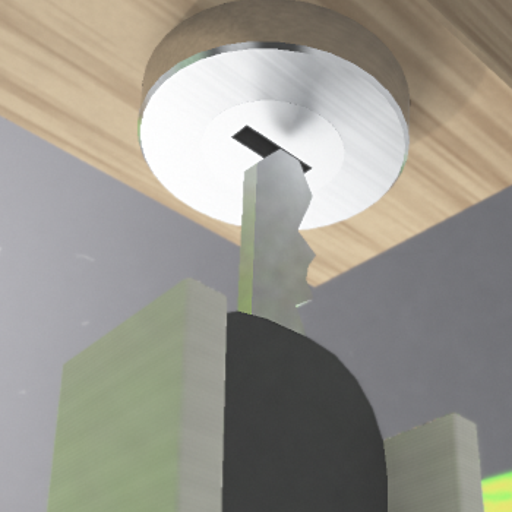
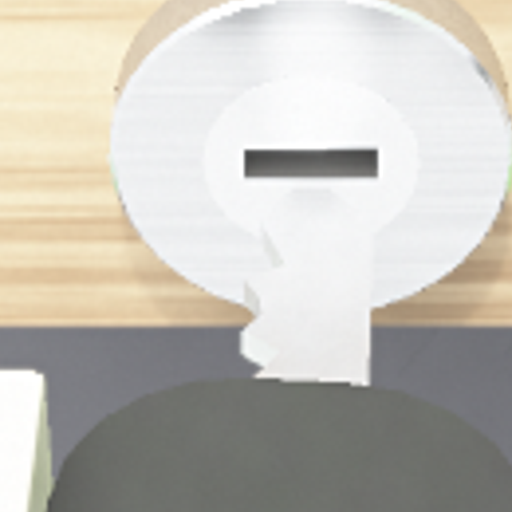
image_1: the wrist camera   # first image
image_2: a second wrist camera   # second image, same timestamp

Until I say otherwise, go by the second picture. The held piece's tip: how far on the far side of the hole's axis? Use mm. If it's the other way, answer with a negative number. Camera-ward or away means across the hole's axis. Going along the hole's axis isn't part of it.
1.7
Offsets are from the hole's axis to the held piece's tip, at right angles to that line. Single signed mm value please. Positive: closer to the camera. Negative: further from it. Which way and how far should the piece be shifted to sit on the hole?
1.7
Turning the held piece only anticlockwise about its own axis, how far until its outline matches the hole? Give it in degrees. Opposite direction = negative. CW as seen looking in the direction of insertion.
1.4
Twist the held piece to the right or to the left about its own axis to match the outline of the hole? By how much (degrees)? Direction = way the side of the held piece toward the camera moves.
1.4 degrees left
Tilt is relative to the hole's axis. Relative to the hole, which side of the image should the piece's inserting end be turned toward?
Left
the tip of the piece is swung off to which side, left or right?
right
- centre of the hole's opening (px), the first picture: [272, 152]
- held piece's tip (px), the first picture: [282, 159]
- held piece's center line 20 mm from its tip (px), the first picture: [277, 348]
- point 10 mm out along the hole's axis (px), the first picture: [266, 239]
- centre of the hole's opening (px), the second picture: [310, 163]
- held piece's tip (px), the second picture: [311, 200]
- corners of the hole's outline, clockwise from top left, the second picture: [243, 148], [377, 147], [377, 178], [245, 179]
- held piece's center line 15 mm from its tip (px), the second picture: [301, 357]
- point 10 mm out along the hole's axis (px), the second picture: [311, 262]
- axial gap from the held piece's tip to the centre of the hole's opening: 1.8 mm
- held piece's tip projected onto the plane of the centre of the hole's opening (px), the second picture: [311, 184]
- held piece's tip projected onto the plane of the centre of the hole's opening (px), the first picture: [283, 144]
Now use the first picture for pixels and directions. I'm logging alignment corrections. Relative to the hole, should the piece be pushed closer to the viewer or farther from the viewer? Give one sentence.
It should be pushed farther from the viewer.
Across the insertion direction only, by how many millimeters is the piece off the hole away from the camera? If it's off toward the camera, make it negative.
-1.3 mm
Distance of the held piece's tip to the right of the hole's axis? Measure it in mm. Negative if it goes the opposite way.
1.0
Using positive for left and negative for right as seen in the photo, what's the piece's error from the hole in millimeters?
-1.0 mm
